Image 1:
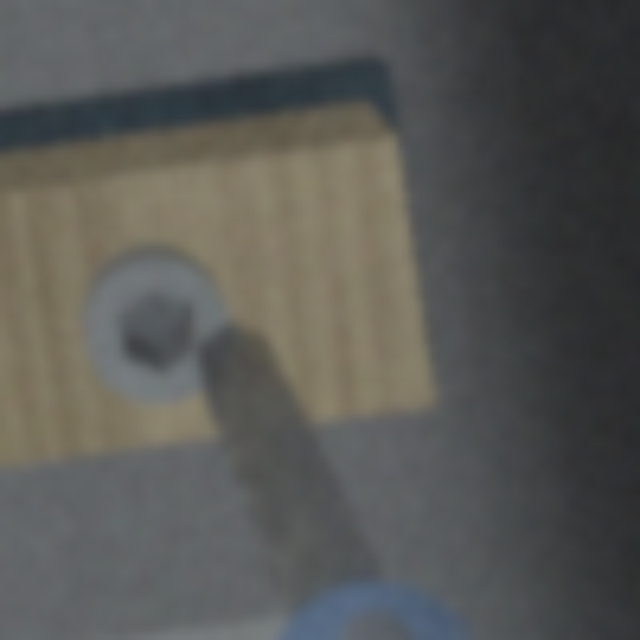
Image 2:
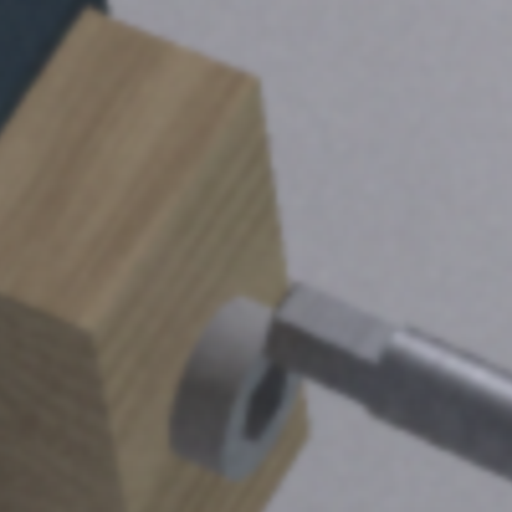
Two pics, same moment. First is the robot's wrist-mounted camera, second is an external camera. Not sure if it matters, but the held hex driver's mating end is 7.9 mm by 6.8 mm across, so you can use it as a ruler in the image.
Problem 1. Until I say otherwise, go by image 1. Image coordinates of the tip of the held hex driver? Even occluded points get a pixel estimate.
(234, 360)
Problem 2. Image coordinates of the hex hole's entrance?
(157, 331)
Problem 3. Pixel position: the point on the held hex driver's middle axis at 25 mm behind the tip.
(269, 442)
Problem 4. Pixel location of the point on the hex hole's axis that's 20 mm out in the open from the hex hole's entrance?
(179, 402)
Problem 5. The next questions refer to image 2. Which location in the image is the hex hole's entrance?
(265, 400)
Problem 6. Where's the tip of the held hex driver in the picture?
(284, 321)
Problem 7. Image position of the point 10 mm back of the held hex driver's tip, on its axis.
(390, 370)
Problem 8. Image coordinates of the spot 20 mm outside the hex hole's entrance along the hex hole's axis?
(483, 492)
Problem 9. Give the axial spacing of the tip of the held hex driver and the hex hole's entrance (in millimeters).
0
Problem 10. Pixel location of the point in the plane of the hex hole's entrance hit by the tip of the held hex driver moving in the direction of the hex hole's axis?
(280, 319)
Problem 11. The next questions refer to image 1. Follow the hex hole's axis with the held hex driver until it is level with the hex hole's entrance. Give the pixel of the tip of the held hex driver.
(233, 359)
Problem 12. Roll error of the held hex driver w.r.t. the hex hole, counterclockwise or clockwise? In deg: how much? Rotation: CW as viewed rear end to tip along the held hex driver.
3° clockwise
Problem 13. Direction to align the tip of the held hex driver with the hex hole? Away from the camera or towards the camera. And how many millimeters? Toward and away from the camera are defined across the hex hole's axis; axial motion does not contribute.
5 mm towards
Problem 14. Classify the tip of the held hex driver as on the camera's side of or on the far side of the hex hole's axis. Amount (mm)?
5 mm to the far side
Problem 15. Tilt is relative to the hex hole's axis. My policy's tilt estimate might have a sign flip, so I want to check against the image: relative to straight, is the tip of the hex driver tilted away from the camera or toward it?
The tip is tilted away from the camera.
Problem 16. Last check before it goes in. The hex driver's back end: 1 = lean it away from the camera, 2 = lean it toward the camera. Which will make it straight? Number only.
1
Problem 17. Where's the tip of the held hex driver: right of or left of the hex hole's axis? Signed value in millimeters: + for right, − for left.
6
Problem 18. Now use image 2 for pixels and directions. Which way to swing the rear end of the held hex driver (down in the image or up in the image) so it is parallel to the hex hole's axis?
up
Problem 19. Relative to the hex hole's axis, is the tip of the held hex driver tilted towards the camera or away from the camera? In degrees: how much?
1° away
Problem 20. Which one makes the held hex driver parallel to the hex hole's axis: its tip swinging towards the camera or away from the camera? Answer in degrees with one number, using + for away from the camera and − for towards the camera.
-1
